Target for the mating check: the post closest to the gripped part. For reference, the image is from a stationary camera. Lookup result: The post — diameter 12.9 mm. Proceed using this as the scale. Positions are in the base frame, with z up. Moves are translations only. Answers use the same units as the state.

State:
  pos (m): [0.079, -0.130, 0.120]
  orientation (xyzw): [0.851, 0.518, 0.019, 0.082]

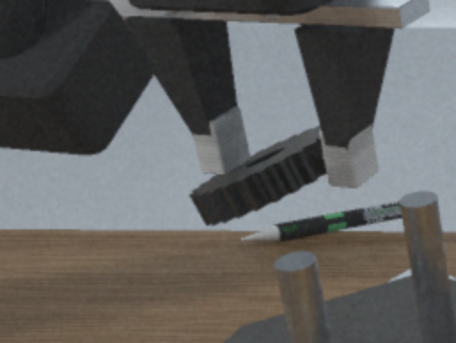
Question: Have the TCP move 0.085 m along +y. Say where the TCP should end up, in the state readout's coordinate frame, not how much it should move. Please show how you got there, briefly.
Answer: Now at [0.079, -0.130, 0.120]
Move by [0.000, 0.085, 0.000]
x: 0.079 + 0.000 = 0.079
y: -0.130 + 0.085 = -0.045
z: 0.120 + 0.000 = 0.120
=> [0.079, -0.045, 0.120]

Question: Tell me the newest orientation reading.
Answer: [0.851, 0.518, 0.019, 0.082]
